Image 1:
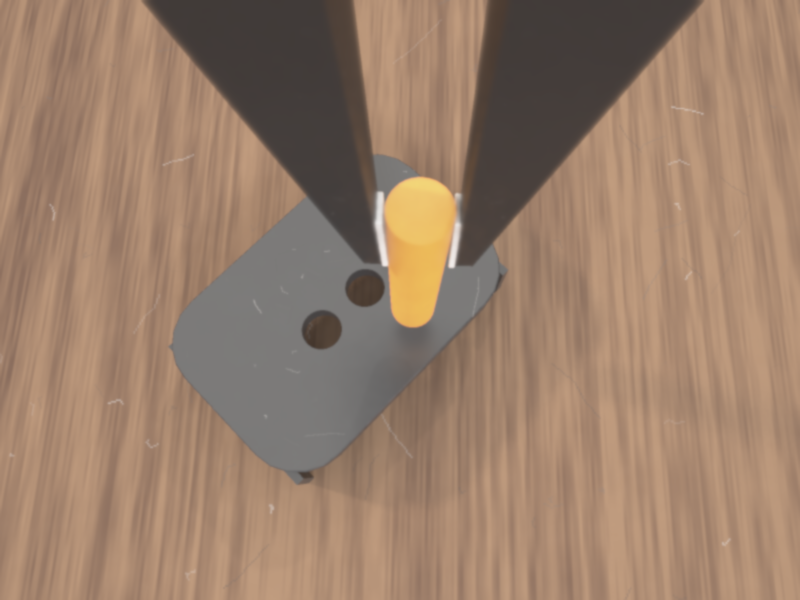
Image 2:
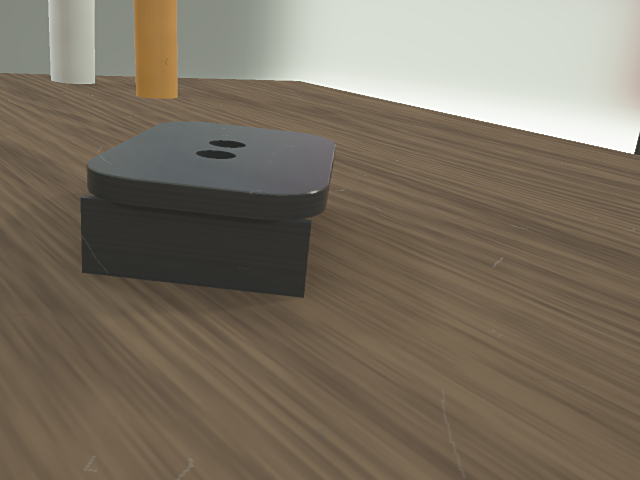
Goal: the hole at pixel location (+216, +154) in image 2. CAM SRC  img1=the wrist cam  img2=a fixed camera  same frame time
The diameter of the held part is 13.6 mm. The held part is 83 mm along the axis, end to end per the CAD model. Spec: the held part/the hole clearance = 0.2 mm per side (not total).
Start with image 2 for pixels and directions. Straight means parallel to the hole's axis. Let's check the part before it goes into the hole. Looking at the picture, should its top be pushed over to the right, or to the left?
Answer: Right

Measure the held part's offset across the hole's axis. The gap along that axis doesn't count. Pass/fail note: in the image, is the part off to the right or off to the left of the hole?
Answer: Off to the left

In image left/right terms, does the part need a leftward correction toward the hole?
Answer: No
